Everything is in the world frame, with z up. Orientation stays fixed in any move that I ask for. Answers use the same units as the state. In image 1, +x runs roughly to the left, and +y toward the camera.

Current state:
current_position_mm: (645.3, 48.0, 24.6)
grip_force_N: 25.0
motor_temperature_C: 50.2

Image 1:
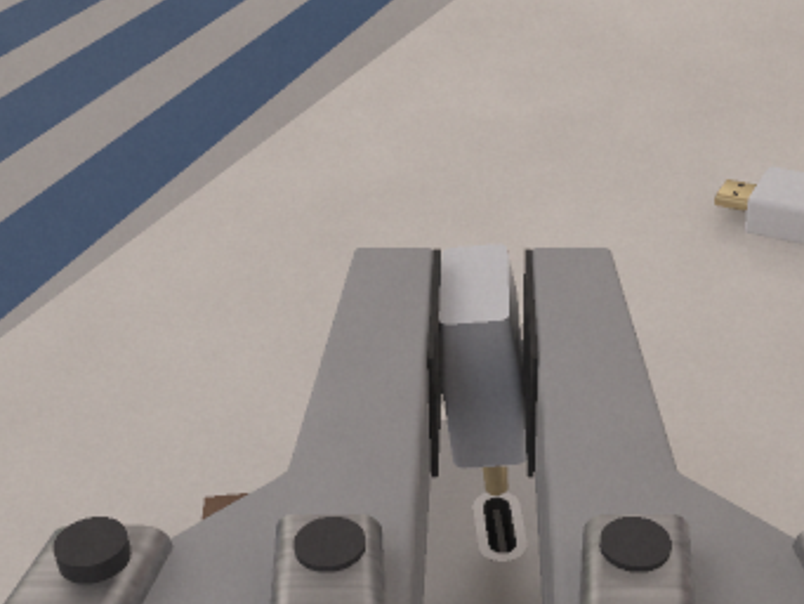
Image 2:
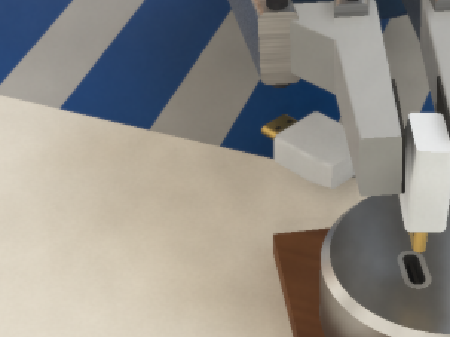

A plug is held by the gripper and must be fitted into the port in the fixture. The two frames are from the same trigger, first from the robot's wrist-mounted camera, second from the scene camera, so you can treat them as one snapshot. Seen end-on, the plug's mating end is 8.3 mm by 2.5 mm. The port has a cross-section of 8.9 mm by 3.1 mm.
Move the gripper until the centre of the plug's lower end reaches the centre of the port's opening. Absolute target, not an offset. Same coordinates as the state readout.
(645.3, 48.6, 17.0)
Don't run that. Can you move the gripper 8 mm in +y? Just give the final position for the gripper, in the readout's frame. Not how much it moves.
(645.3, 56.0, 24.6)
